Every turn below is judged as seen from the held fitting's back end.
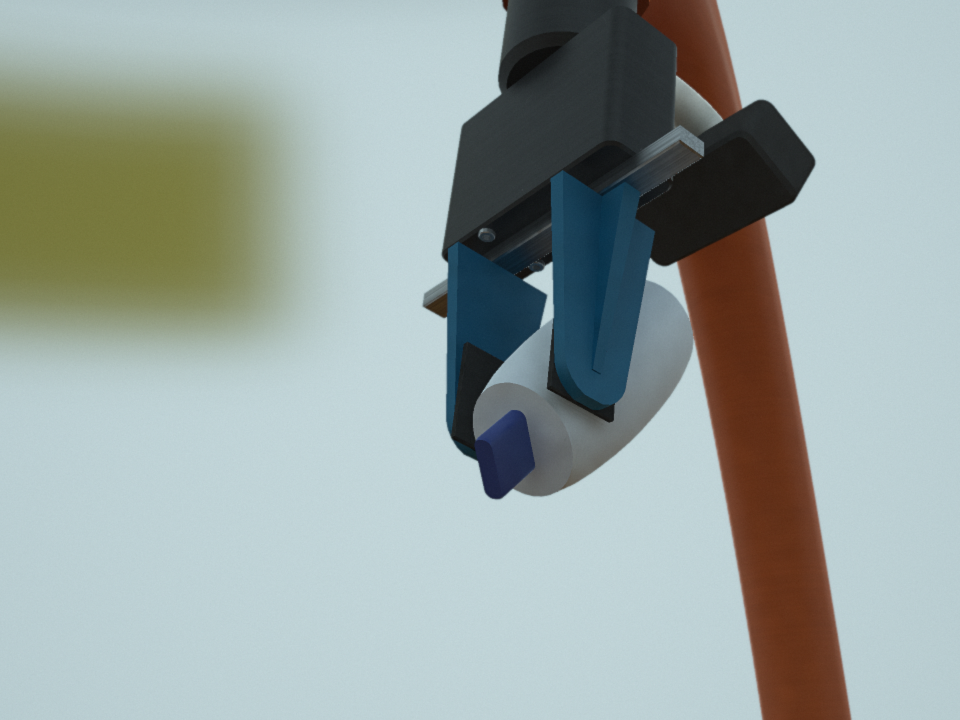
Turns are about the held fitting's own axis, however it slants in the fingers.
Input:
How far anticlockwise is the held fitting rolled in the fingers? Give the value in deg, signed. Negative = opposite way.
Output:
28

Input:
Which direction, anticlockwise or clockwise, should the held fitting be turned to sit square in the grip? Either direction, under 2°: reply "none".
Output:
clockwise

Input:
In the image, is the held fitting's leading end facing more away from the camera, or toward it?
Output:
toward
